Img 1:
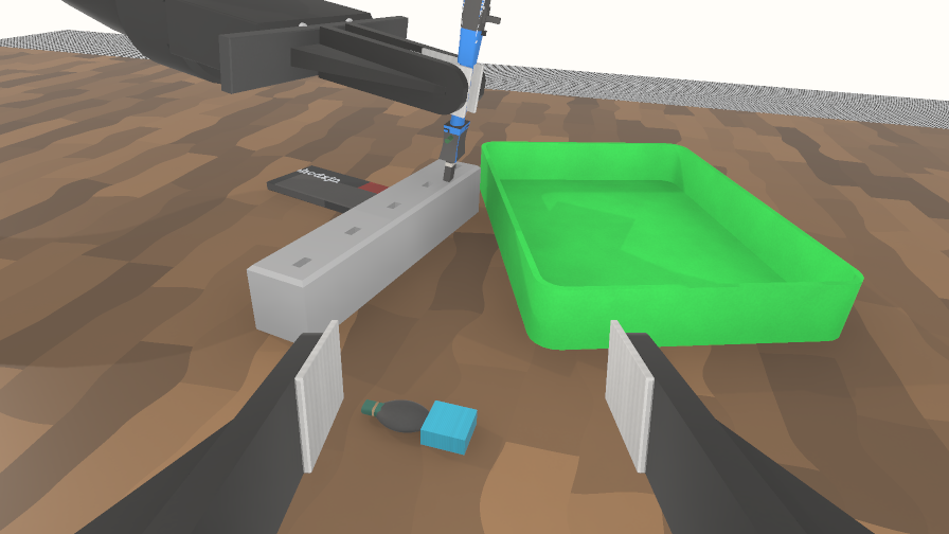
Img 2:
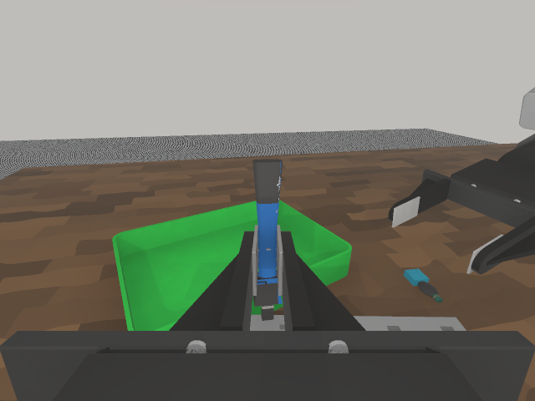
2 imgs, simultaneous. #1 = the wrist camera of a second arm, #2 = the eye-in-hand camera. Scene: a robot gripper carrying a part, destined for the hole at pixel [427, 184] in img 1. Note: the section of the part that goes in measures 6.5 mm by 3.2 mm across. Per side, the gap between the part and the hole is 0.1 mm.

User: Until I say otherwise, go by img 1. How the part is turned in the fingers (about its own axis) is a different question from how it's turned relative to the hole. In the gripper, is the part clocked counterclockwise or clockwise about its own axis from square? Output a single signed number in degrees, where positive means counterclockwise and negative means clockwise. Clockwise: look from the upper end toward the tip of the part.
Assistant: 9

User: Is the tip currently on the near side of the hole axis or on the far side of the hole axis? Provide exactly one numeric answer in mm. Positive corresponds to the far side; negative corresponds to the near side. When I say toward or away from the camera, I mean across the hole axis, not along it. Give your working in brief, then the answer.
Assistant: Img 1: tip at x=448, y=179, hole at x=427, y=184
Img 2: tip at x=267, y=318, hole at x=285, y=327
Let g be the gap along the axis, d the offset away from img 1's camera, and s the offset to the right in img 1
s ≈ 9.5 mm
In img 1 it looks 2.5 mm out along the axis: 0.93 g + 0.36 d - 0.01 s = 2.5
In img 2 it looks -10.5 mm across the axis (right is positive): -0.82 d - 0.57 s = -10.5
Solving: g = 0.4 mm, d = 6.2 mm
Final answer: 6.2

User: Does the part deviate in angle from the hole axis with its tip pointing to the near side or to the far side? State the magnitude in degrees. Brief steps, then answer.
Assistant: If it were straight, the part would be seen about 70° from end-on
It's seen about 67° from end-on
Its upper end leans 70 - 67 = 3° to the near side, so its tip points to the far side
Final answer: 3° to the far side

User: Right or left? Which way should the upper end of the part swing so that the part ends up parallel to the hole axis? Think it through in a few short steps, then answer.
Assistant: Tip at x=448, y=179
50 mm back along its center line: x=465, y=72
If it were straight, that would be at x=450, y=70
The difference has a component of 14.4 px right
At about 2.31 px/mm, that's 14.4 / 2.31 = 6.2 mm
Its upper end leans asin(6.2 / 50) = 7° that way, so its tip points left
Final answer: left

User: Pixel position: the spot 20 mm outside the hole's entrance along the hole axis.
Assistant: x=428, y=142

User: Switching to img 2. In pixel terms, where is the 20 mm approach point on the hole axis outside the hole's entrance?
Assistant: x=287, y=298

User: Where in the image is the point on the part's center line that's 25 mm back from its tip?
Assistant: x=267, y=279

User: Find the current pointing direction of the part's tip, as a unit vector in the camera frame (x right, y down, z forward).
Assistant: [0.00, 0.96, 0.28]

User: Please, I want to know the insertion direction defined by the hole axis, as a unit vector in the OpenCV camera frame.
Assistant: [-0.02, 0.91, 0.41]

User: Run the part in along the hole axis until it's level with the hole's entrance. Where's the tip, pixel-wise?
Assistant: x=267, y=318

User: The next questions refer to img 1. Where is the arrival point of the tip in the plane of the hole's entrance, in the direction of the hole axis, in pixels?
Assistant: x=448, y=180
